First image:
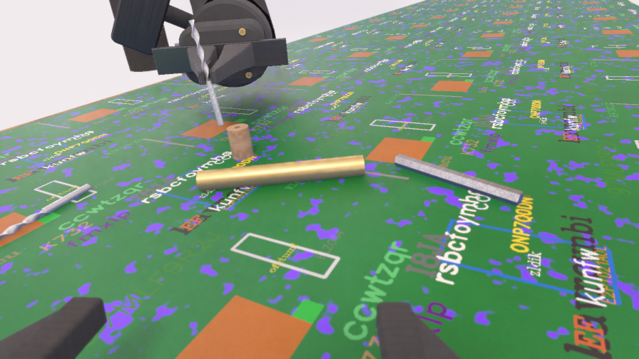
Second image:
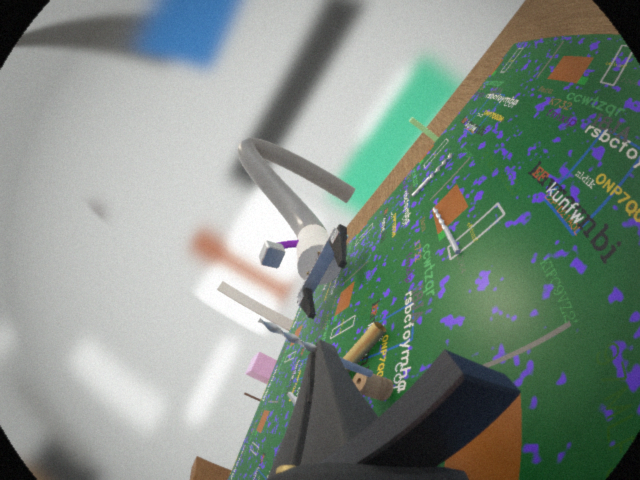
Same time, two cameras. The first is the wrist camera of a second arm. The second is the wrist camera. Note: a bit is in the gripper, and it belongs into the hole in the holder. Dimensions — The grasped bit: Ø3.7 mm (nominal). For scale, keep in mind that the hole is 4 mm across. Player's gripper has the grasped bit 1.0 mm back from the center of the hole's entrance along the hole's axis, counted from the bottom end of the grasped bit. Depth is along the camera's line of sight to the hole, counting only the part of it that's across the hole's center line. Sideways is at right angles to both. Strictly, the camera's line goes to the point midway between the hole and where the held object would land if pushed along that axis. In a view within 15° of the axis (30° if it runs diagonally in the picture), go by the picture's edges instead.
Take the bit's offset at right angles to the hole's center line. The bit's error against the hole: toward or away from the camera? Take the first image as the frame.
Away

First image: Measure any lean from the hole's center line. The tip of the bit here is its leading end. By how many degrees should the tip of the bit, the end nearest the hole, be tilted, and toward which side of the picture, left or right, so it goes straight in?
3.3° to the left

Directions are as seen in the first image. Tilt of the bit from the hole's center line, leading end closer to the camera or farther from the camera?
Closer

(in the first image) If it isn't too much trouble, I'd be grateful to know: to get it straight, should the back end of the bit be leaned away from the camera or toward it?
Toward

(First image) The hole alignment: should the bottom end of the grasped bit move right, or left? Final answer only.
Right

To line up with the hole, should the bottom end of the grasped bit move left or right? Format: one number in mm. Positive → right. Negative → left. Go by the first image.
9.3

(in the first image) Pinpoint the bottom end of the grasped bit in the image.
(221, 125)

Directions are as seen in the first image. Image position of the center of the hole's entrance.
(237, 127)

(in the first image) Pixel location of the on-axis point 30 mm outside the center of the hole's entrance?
(227, 77)

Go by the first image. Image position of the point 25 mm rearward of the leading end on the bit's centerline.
(209, 84)

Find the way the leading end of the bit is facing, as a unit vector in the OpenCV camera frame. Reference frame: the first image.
[0.17, 0.90, 0.40]

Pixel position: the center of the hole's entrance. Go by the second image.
(358, 381)

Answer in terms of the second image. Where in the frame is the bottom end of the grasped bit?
(370, 374)

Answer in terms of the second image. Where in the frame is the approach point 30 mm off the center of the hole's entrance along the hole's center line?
(309, 361)

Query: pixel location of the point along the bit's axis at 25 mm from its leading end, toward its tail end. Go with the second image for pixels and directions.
(330, 356)

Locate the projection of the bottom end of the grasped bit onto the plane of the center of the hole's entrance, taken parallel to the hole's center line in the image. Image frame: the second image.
(372, 374)

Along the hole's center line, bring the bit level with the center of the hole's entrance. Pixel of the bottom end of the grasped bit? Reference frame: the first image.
(221, 126)

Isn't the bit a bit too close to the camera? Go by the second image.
Yes

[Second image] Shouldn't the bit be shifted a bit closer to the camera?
No
